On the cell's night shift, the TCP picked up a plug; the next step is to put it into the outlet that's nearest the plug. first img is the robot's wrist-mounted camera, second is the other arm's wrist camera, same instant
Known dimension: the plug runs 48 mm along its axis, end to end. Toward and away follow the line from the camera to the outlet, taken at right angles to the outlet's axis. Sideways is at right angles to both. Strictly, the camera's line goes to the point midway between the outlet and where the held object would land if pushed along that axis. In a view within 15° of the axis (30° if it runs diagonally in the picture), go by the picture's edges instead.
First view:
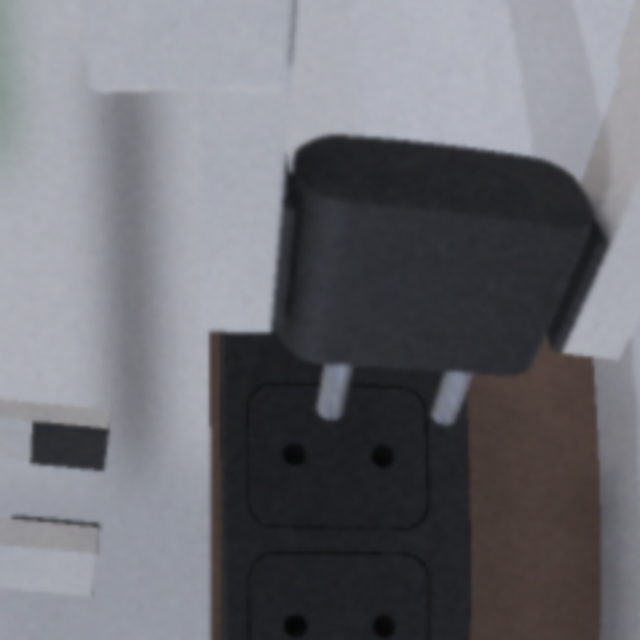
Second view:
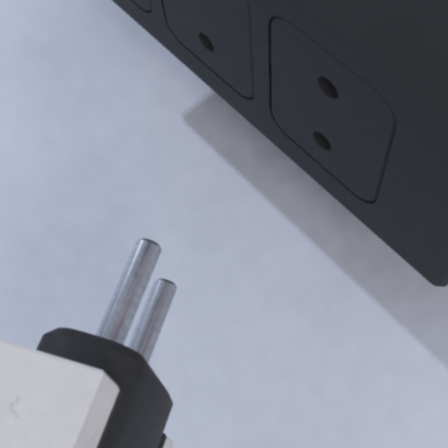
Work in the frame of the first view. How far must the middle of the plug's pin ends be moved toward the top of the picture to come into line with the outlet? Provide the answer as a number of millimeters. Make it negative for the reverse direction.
-0.3
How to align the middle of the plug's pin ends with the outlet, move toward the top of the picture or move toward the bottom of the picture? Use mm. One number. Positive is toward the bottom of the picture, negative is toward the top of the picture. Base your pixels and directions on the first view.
0.3
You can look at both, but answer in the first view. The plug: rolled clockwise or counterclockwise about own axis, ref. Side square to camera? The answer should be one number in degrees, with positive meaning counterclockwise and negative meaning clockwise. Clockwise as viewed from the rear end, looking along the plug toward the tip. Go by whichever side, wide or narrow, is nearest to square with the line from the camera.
19
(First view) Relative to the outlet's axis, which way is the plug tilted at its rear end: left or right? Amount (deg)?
1° right
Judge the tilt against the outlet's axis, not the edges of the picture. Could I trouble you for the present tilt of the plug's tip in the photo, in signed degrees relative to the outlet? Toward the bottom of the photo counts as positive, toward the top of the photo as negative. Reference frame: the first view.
+29°
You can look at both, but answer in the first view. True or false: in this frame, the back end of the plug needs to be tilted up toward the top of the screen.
False
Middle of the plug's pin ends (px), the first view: [387, 413]
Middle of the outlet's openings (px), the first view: [339, 455]
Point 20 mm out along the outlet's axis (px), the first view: [354, 438]
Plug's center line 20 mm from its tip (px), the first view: [411, 325]
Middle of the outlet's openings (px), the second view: [324, 116]
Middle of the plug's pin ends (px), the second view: [159, 263]
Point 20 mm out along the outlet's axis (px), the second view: [249, 179]
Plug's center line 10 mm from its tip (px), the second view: [136, 320]
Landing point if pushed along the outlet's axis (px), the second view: [325, 122]
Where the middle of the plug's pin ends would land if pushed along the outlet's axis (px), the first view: [348, 454]
